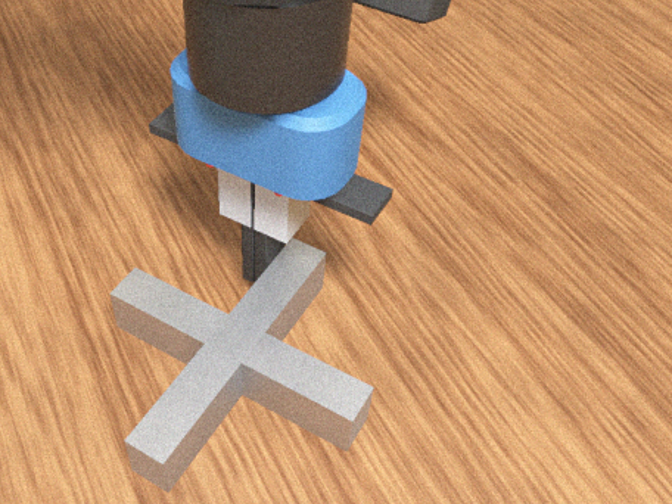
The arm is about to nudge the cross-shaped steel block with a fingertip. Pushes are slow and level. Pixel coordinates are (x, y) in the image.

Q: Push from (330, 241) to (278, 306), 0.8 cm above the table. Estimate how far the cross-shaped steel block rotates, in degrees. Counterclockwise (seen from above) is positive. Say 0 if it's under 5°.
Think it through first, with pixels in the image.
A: In the image, it goes mostly down.
The center of mass is at (235, 354). Projected to the push's height, it's at (235, 361).
The push's line passes through the center of mass.
Pushing down, through the center of mass, slides it with almost no turn.
Answer: 0
